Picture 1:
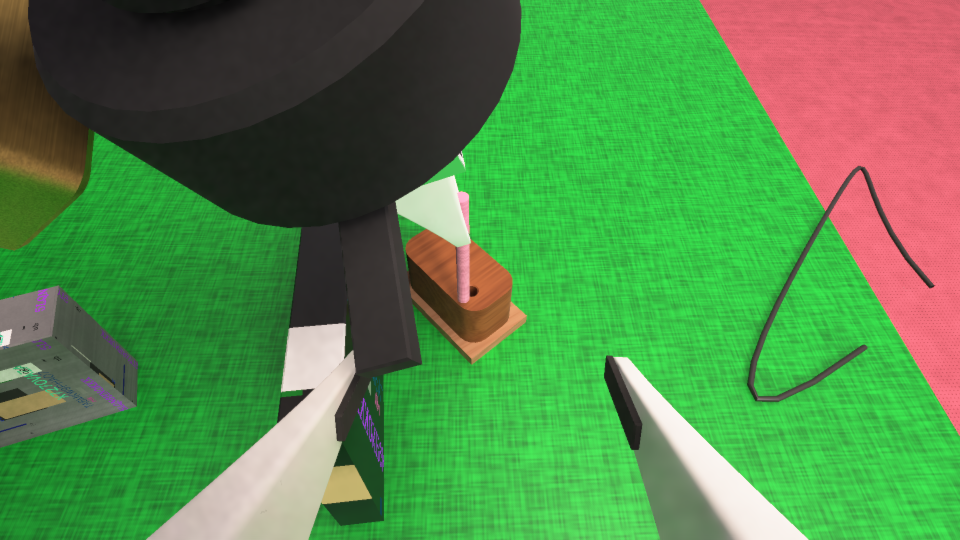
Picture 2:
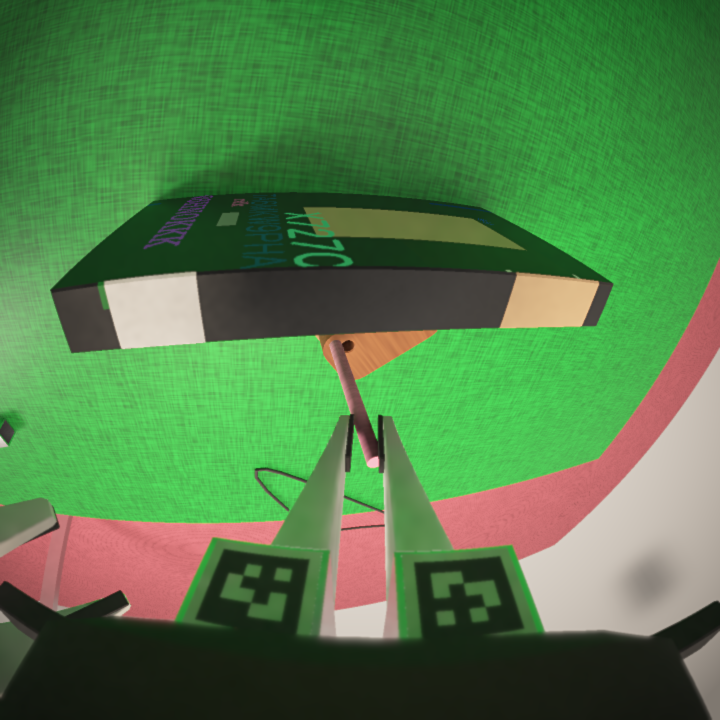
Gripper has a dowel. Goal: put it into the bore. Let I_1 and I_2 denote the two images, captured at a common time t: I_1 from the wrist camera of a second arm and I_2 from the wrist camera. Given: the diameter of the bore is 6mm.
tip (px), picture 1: (463, 298)
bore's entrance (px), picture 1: (471, 290)
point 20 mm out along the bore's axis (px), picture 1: (471, 262)
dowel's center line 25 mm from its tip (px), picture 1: (462, 262)
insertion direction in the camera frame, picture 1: [-0.01, 0.61, 0.79]
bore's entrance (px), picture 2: (348, 346)
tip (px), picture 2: (335, 345)
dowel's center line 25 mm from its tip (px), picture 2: (348, 383)
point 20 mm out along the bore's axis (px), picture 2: (359, 375)
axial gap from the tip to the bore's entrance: 4.1 mm
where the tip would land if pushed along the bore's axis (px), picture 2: (333, 339)
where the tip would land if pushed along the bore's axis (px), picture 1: (463, 303)
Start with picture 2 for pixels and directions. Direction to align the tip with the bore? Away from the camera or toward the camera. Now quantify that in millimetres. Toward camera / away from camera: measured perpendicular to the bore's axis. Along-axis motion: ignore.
6.1 mm away
